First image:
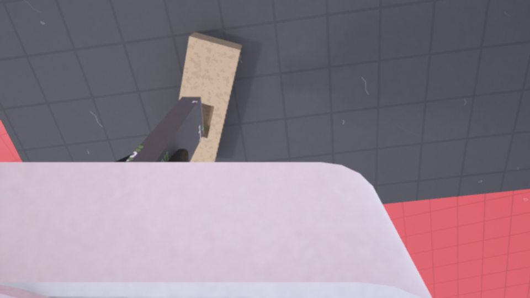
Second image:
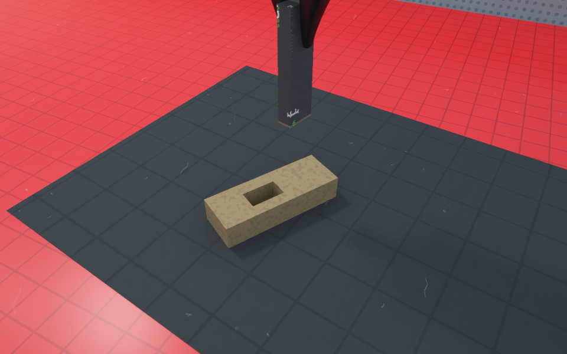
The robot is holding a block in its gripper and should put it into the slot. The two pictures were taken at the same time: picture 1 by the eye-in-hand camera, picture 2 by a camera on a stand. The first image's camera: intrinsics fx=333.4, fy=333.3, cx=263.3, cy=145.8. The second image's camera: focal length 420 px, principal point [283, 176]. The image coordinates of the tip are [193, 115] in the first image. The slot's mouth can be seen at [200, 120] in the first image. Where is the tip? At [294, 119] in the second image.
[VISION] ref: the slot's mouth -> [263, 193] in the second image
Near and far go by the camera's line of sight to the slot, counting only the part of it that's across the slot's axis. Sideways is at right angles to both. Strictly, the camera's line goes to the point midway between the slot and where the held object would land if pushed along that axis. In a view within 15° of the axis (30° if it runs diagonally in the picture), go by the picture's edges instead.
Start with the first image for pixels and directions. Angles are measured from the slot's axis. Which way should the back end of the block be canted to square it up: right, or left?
It should be canted right.
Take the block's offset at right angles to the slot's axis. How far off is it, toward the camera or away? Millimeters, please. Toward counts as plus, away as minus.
+23.7 mm
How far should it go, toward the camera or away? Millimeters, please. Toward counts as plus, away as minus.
-23.7 mm
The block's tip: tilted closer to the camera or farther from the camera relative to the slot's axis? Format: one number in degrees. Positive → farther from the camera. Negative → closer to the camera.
0
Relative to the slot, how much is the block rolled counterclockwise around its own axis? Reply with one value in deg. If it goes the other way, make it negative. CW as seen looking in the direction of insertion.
15
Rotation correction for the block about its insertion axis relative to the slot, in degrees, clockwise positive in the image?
+15
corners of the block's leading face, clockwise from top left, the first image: [182, 96], [201, 96], [204, 133], [186, 133]
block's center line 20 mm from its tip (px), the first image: [183, 130]
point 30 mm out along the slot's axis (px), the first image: [192, 139]
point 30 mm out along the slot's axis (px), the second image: [262, 158]
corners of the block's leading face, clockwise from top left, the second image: [278, 123], [299, 110], [310, 115], [290, 128]
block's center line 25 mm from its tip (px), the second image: [295, 82]
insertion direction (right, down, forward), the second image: [0.00, 0.76, 0.65]
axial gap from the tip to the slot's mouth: 50.8 mm
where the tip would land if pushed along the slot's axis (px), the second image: [293, 180]
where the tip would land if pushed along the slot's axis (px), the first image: [208, 86]
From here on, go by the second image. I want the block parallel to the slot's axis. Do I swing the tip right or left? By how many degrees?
0°
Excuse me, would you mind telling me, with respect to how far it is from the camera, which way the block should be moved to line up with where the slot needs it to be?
Nearer the camera
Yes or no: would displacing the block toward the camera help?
Yes
